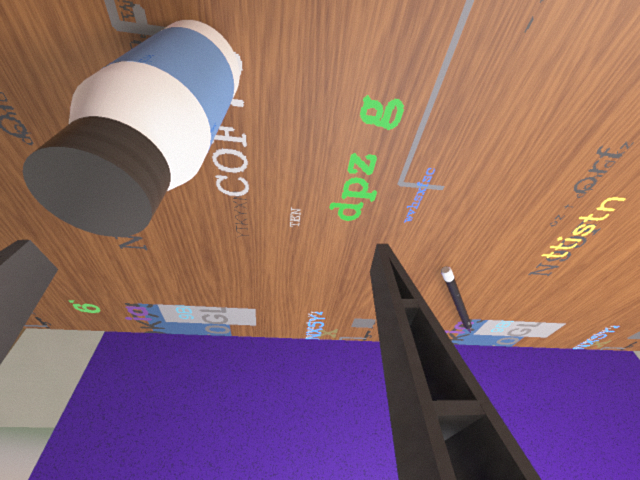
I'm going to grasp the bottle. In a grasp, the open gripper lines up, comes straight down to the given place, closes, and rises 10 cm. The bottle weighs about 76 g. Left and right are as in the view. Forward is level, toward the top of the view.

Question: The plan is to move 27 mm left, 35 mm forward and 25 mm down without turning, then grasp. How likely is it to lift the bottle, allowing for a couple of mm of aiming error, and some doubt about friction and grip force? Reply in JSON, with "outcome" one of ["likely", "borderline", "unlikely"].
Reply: {"outcome": "borderline"}
